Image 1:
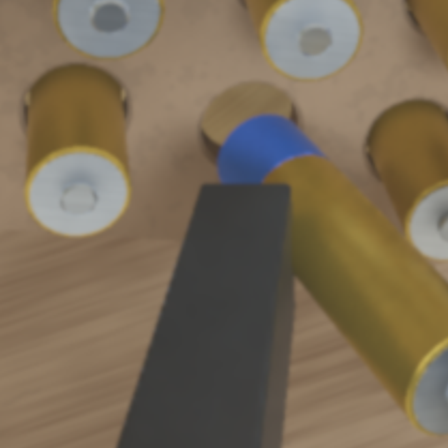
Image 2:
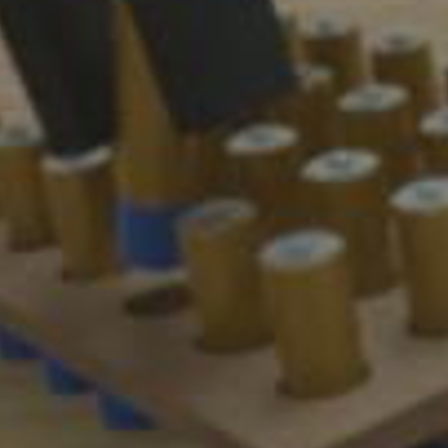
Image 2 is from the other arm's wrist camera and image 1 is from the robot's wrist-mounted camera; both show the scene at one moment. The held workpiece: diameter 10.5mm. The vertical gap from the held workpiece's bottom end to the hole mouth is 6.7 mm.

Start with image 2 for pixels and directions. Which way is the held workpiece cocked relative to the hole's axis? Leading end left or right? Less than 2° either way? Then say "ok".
left

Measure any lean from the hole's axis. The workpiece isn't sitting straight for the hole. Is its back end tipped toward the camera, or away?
Toward
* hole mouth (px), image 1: (250, 128)
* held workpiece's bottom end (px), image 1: (259, 155)
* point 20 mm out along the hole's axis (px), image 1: (276, 222)
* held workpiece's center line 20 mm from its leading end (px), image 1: (338, 244)
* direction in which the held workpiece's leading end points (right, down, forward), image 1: [-0.47, -0.33, 0.82]
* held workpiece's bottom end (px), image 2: (158, 254)
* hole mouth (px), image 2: (166, 297)
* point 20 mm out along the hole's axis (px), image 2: (136, 167)
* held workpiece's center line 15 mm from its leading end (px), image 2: (156, 160)
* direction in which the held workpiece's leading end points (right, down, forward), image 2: [-0.04, 0.84, 0.54]
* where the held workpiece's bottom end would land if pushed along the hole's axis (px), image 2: (167, 297)
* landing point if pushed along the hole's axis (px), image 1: (251, 126)
